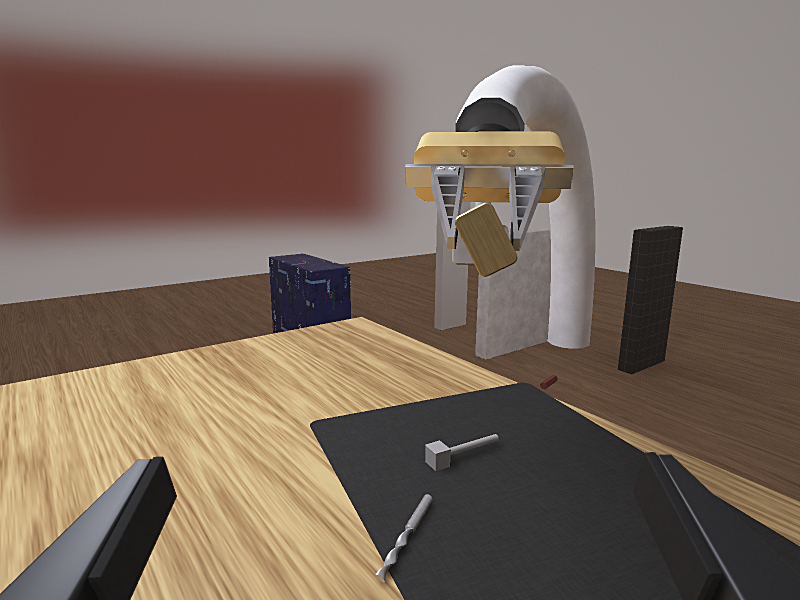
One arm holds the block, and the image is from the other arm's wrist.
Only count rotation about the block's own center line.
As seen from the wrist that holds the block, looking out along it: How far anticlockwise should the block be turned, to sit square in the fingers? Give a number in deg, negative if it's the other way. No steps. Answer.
29
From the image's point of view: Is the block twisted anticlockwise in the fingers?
yes
